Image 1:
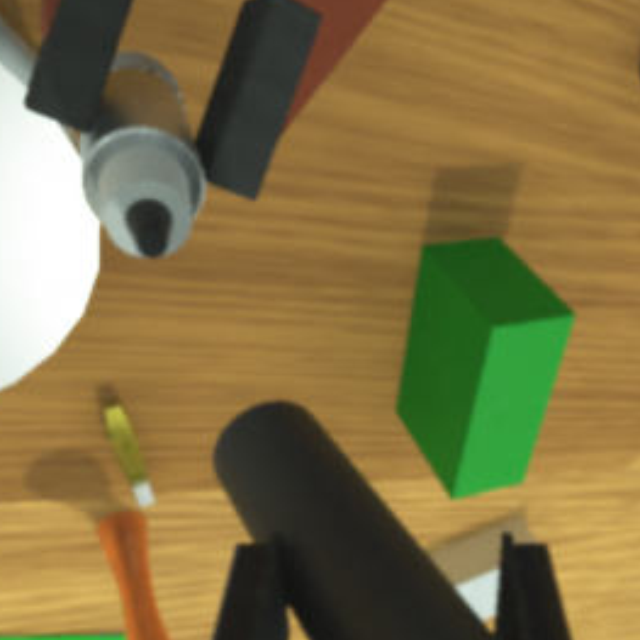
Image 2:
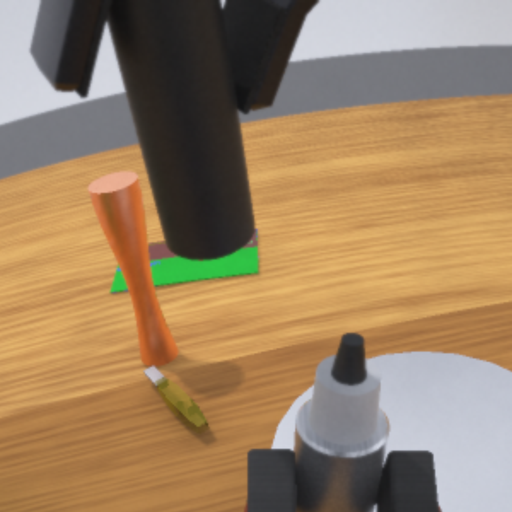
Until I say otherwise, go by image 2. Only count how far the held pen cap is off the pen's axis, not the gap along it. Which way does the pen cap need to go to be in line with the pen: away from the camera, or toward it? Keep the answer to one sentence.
It needs to go toward the camera.
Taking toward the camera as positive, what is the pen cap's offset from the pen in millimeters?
-20.0 mm
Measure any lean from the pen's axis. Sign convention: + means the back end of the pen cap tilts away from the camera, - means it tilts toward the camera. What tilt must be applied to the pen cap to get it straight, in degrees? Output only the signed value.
+11
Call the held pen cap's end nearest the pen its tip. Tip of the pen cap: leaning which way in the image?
Right
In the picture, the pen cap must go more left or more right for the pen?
More right
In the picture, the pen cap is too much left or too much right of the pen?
Too much left
